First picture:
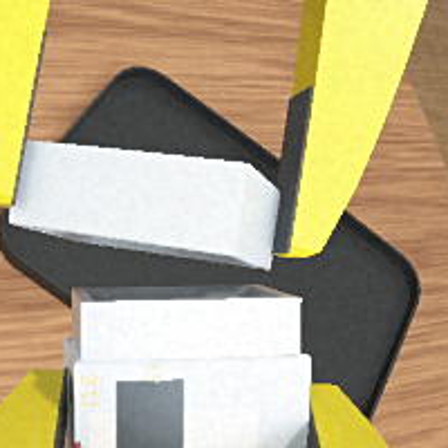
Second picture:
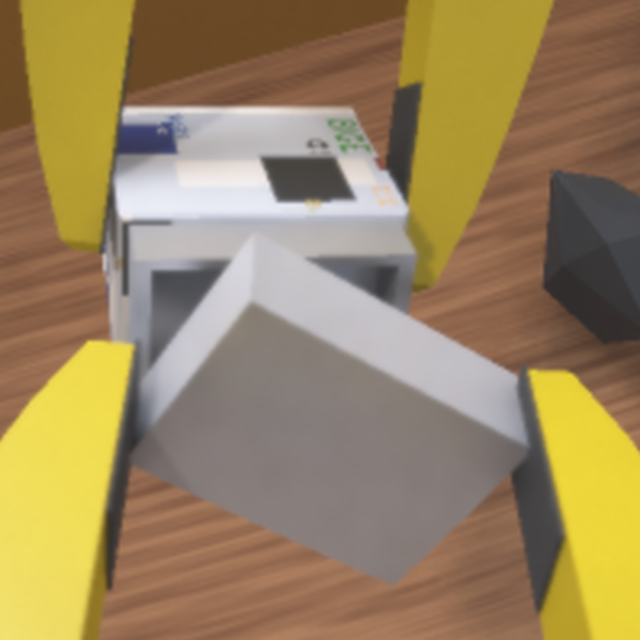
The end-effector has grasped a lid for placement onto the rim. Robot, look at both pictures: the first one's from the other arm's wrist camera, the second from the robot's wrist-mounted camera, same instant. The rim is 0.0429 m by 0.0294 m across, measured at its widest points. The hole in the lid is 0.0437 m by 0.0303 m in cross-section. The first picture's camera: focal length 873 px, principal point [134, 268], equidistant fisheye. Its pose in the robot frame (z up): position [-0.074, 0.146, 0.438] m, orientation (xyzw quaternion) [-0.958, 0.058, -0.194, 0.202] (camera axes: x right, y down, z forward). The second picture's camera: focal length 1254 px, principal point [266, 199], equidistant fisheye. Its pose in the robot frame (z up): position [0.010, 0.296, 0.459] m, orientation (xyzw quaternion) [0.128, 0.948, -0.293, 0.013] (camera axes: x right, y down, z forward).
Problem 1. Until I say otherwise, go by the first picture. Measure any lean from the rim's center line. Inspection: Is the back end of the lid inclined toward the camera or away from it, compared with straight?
The back end is inclined 6° away from the camera.

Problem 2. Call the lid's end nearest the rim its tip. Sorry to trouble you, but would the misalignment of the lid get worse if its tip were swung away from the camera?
No

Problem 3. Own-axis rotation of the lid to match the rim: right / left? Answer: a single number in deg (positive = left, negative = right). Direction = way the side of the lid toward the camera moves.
-28

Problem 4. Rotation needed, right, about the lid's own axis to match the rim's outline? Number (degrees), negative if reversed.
28

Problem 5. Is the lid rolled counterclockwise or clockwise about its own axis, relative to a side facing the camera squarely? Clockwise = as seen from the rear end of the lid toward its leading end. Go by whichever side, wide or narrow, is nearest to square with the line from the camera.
Clockwise

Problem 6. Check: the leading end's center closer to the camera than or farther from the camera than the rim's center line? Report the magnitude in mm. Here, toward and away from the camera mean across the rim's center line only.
Farther, 0.5 mm

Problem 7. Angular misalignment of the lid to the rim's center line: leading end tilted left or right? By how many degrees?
Left, 9 degrees

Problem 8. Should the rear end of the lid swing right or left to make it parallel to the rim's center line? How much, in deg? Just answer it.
Left, 9 degrees

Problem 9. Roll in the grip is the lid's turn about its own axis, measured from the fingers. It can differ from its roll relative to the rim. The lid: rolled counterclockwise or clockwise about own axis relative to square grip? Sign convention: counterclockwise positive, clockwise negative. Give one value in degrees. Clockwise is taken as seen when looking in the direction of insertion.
-28
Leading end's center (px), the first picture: [144, 247]
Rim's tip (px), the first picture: [179, 292]
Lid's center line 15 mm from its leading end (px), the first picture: [156, 176]
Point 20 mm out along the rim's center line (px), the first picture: [179, 195]
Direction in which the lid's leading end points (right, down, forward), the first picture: [-0.16, 0.99, -0.02]
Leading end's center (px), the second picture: [327, 382]
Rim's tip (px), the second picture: [271, 340]
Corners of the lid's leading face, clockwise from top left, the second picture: [254, 230], [517, 375], [388, 509], [137, 386]
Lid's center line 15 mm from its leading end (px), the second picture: [328, 448]
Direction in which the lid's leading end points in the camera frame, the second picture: [0.02, -0.50, 0.86]
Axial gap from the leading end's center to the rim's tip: 9.4 mm
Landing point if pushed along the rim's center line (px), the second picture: [315, 348]
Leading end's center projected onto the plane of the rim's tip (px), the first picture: [144, 292]
